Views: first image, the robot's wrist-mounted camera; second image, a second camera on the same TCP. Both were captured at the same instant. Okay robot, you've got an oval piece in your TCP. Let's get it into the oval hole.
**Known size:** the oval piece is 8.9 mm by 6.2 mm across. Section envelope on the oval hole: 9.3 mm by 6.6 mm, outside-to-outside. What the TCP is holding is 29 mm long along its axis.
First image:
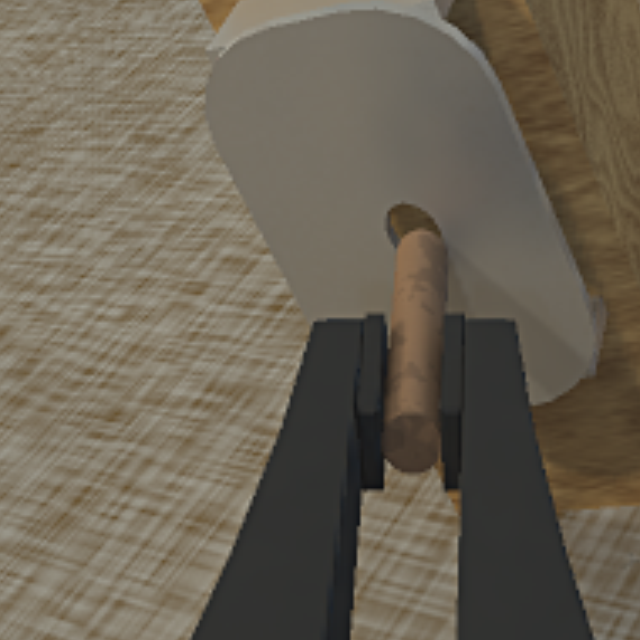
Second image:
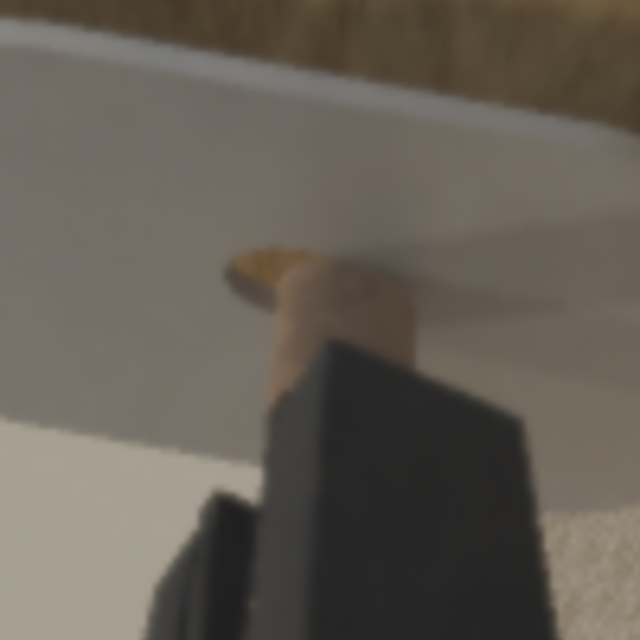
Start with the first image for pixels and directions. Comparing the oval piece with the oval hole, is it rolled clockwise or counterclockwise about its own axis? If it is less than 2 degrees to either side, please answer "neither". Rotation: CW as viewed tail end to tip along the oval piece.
Clockwise

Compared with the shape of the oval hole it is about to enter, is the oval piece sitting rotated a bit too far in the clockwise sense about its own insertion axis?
Yes

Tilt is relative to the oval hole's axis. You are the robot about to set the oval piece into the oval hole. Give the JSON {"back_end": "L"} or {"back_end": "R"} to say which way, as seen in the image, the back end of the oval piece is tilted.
{"back_end": "R"}

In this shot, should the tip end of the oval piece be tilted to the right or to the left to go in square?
It should be tilted to the right.

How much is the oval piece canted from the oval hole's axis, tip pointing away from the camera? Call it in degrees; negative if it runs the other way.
4

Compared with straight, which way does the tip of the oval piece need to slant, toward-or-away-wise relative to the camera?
Toward the camera

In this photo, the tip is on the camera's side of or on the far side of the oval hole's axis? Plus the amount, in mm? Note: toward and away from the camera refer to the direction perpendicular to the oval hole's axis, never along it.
Far side, 2 mm

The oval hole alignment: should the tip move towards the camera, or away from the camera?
Towards

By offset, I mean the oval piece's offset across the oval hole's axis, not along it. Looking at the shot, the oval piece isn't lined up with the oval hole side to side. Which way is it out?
Right

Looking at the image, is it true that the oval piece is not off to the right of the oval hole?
No
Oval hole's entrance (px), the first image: [414, 234]
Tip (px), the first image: [422, 259]
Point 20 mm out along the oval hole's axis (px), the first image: [368, 350]
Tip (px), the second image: [348, 303]
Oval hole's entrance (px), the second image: [299, 284]
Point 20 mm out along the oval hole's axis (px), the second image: [248, 558]
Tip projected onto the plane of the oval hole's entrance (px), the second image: [349, 294]
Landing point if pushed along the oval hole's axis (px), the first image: [424, 255]

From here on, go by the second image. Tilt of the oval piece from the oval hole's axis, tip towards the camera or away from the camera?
Away
